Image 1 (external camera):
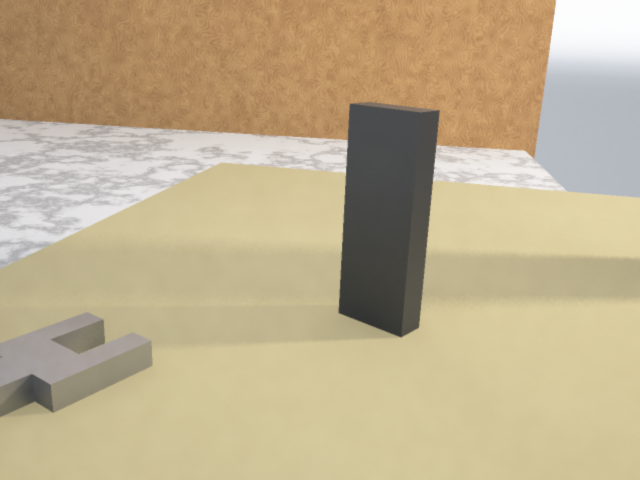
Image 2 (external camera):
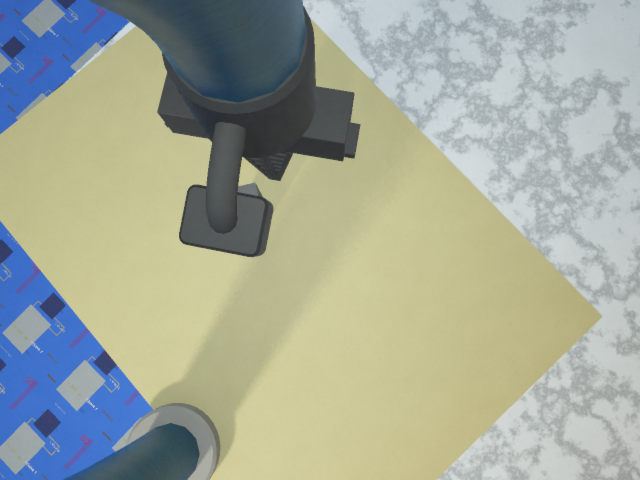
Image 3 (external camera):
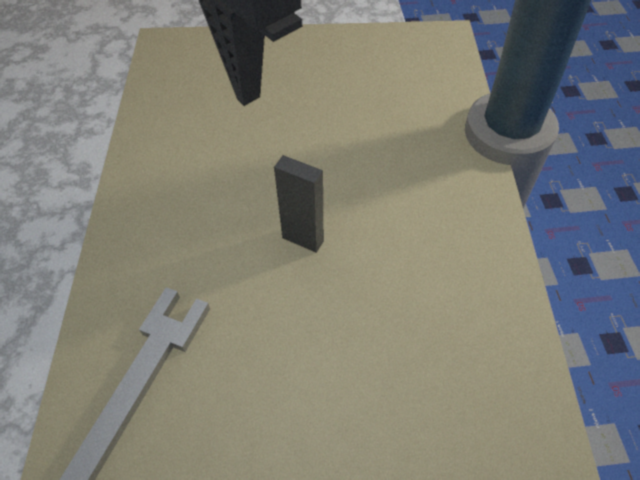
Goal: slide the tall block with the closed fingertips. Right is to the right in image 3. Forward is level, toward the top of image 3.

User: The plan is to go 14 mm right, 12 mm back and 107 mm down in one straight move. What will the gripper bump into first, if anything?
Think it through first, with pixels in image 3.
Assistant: Path of the gripper's tip: [248, 98] to [279, 204]
Height above the table: 147 mm to 40 mm
After 70 mm, a finger hits the tall block at [281, 156].
Answer: The tall block
